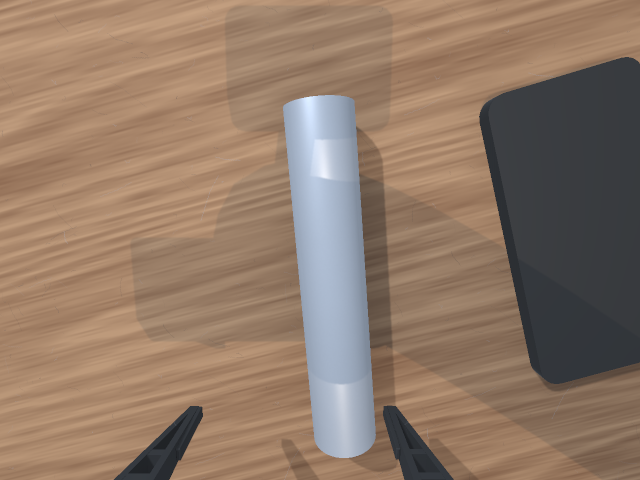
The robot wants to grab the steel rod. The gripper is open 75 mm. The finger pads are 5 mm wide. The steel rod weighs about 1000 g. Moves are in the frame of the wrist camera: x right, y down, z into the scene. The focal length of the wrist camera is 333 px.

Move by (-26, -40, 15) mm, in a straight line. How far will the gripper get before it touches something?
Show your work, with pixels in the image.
Path of the gripper's tip: (293, 410) to (239, 307)
Height above the table: 45 mm to 23 mm
After 31 mm, a finger hits the steel rod at (343, 348).
Answer: About 31 mm
